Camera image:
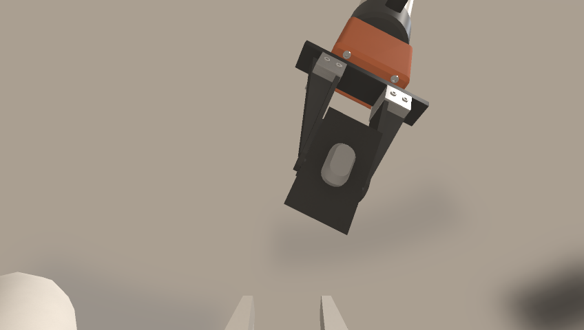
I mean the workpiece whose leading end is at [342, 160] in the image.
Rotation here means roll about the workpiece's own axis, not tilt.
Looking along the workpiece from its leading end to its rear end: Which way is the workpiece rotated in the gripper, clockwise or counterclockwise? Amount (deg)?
0.0 degrees
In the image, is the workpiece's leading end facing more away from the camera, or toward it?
Toward
